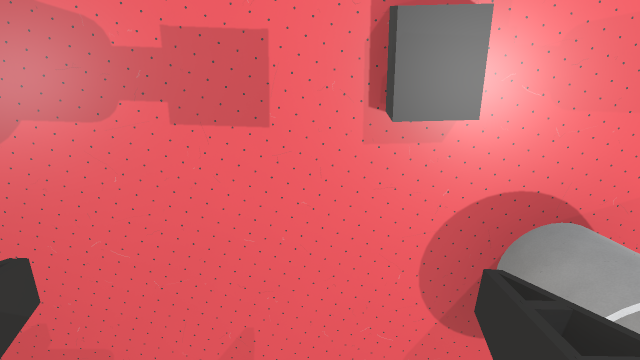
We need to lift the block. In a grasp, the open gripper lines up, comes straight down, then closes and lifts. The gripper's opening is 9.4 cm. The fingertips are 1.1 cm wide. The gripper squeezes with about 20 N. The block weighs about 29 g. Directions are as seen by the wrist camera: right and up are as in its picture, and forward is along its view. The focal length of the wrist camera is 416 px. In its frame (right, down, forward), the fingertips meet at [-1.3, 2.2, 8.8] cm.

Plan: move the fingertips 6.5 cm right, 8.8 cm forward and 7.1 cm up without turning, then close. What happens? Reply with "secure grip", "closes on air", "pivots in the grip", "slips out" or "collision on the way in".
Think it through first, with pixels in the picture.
Open fingertips: [331, 62] and [550, 70]
Their height above the table: 1.2 cm
Way in: clear.
The fingers overlap it by 0.7 cm from their tips.
Width at the pads: 3.7 cm
Once gripped, the pads press on it head-on.
Weight: about 29 g
Center of mass: [434, 62], 0.1 cm horizontally from the middle of where it's gripped
The pads can hold that.
Answer: secure grip
